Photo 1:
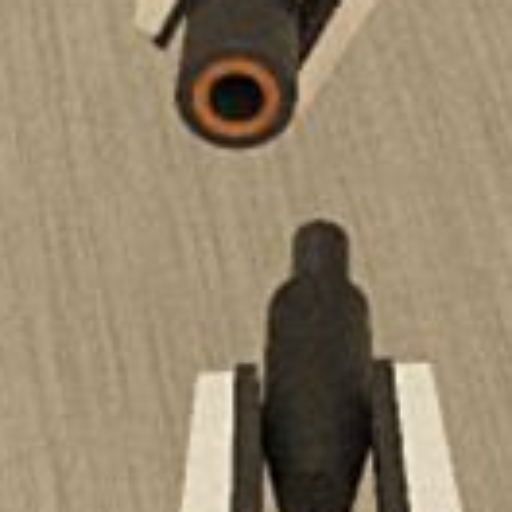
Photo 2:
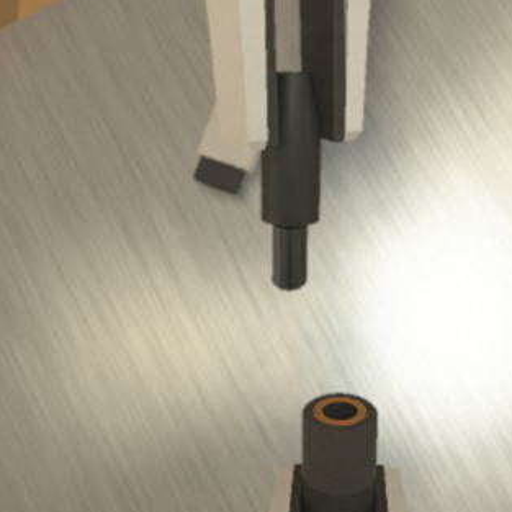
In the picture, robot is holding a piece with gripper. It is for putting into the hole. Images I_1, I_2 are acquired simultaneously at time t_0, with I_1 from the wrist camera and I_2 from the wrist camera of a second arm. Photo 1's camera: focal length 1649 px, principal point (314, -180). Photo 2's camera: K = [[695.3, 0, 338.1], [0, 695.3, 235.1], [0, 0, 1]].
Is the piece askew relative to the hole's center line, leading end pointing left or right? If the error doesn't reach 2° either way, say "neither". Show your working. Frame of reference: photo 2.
Leading end at (289, 286)
30 mm back along its center line: (291, 92)
If it were straight, that would be at (287, 92)
The difference has a component of 3.9 px right
At about 6.91 px/mm, that's 3.9 / 6.91 = 0.6 mm
Its back end leans asin(0.6 / 30) = 1° that way, so its leading end points left
So: neither

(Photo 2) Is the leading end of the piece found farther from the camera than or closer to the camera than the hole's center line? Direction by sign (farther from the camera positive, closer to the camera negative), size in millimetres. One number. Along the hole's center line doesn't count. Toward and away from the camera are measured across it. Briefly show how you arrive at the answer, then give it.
Photo 2: leading end at (289, 286), hole at (340, 410)
Photo 1: leading end at (320, 239), hole at (236, 98)
Let g be the gap along the axis, d the offset away from photo 2's camera, and s the offset to the right in photo 2
s ≈ -8.4 mm
In photo 2 it looks 18.8 mm out along the axis: 0.86 g + 0.51 d + 0.02 s = 18.8
In photo 1 it looks 12.3 mm out along the axis: 0.5 g + 0.8 d - 0.32 s = 12.3
Solving: g = 23.7 mm, d = -2.8 mm
So: -2.8
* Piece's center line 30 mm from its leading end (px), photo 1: (315, 474)
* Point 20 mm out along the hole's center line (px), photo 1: (227, 205)
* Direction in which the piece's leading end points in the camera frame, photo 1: [0.02, -0.35, 0.94]
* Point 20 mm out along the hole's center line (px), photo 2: (341, 302)
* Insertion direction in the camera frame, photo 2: [-0.01, 0.96, 0.29]
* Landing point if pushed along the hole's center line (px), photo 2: (290, 420)
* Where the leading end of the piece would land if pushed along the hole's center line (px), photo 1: (318, 107)

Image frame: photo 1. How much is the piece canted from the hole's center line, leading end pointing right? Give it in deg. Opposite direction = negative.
1
